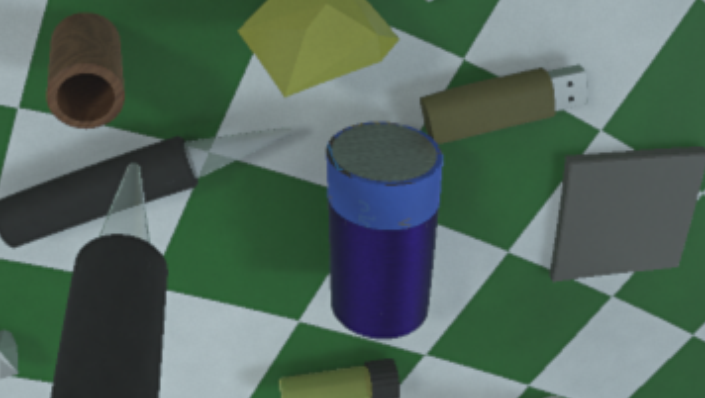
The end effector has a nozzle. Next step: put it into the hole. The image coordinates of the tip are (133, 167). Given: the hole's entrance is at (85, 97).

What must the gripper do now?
Tilt the nozzle's rear end 7° right, pivoting on its tip. Shift the nozzle 9.6 mm left and 3.8 mm to the far side. Then slide it straight in.
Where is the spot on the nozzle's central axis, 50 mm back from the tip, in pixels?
(110, 351)
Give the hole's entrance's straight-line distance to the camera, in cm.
19.8 cm
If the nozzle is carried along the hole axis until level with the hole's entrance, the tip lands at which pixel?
(126, 82)
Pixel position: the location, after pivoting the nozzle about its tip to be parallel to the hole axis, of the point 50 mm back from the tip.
(147, 347)
